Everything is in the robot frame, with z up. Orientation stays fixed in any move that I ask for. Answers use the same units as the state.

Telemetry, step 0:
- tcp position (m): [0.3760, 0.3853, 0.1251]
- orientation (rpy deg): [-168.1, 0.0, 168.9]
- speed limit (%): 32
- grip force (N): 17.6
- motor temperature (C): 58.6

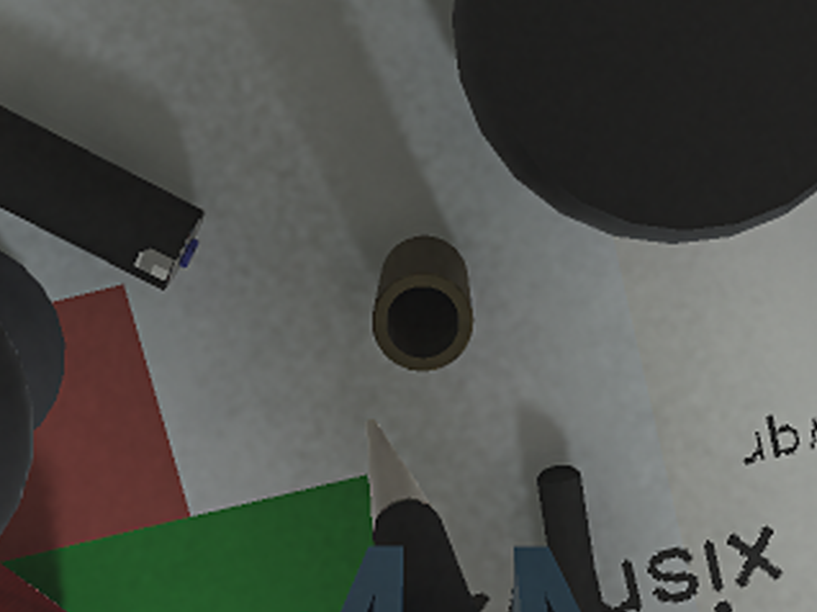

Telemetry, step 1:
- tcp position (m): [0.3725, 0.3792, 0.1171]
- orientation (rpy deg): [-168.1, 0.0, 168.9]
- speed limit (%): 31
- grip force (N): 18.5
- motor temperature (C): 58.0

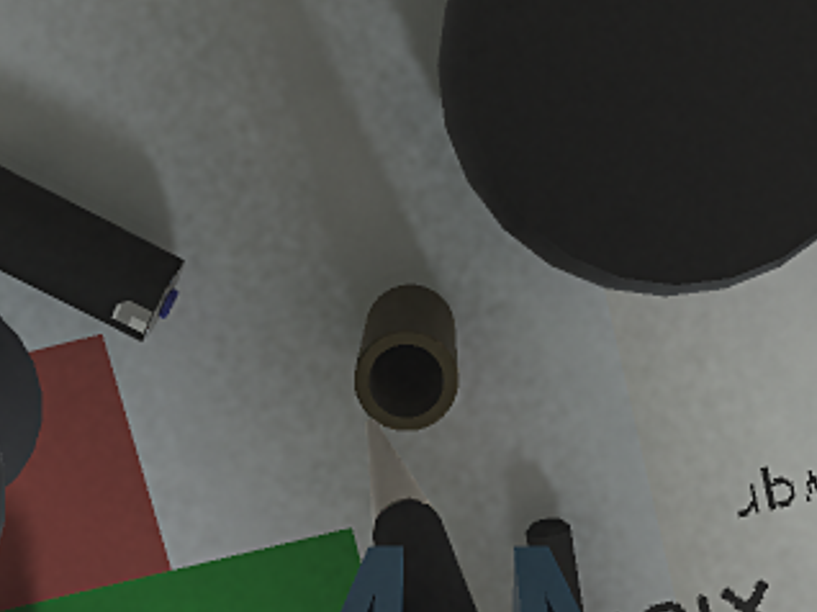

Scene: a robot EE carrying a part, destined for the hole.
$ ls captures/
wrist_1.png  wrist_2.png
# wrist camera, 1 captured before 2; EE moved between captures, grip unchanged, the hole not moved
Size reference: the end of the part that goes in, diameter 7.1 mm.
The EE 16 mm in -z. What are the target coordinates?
[0.3725, 0.3792, 0.1011]

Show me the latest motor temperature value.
58.0 C

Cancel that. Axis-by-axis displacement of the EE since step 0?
[-0.0035, -0.0061, -0.0080]

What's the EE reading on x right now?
0.3725 m
